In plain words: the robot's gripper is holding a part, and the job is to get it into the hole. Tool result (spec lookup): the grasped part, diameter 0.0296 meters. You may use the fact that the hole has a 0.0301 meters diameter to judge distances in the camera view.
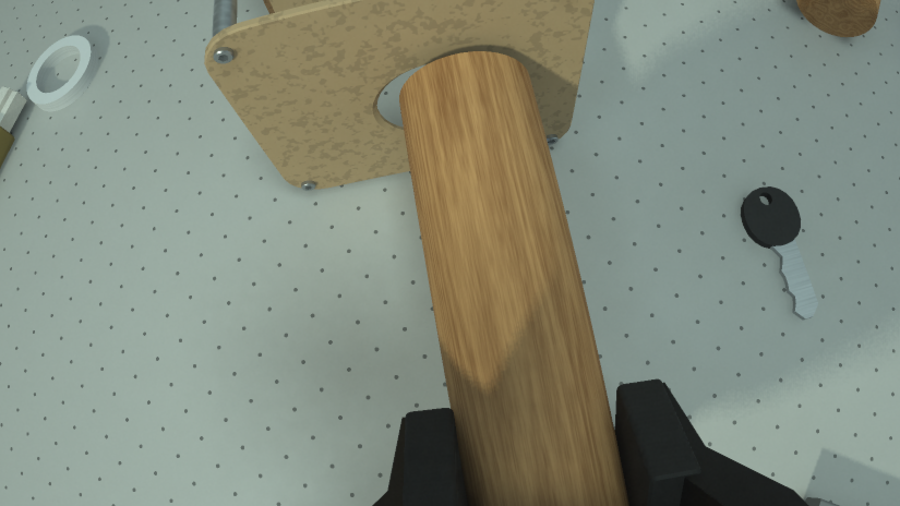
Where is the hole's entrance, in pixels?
(441, 102)

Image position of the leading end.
(464, 91)

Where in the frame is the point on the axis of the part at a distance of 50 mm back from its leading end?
(509, 305)

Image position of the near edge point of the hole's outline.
(432, 66)

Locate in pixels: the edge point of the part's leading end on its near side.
(458, 53)

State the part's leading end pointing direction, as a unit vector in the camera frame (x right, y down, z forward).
[-0.18, -0.96, 0.23]

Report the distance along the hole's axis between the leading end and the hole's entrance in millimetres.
3.2 mm

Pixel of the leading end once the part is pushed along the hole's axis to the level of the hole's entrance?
(462, 80)

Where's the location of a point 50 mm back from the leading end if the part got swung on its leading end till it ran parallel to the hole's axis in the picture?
(509, 305)

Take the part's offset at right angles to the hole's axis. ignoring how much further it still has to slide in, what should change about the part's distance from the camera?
make it farther

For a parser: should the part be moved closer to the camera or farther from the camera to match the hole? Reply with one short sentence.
It should be moved farther from the camera.

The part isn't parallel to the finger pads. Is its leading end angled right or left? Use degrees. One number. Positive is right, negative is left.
-3.4
